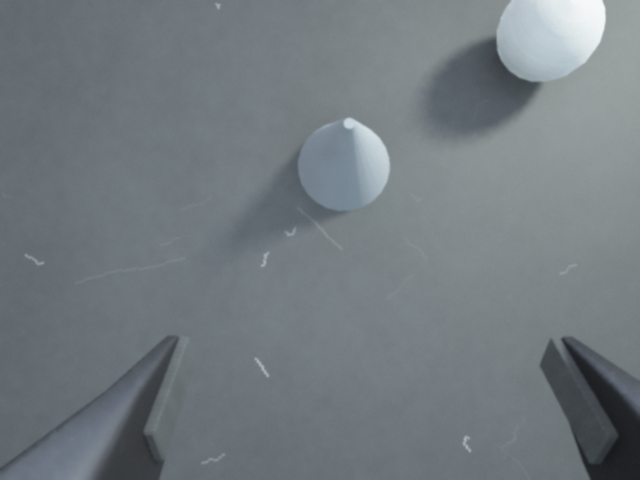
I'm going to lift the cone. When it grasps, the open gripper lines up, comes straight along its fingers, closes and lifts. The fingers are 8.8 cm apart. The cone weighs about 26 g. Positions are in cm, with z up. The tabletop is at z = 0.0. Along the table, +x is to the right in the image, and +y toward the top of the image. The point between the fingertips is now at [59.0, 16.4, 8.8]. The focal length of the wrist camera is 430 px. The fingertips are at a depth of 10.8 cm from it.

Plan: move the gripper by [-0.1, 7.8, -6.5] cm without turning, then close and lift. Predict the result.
It's held firmly, and lifts cleanly.

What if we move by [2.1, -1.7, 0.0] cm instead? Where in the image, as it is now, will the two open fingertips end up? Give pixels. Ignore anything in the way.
[274, 421] and [634, 423]

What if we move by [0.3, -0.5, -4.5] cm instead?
[239, 345] and [489, 345]
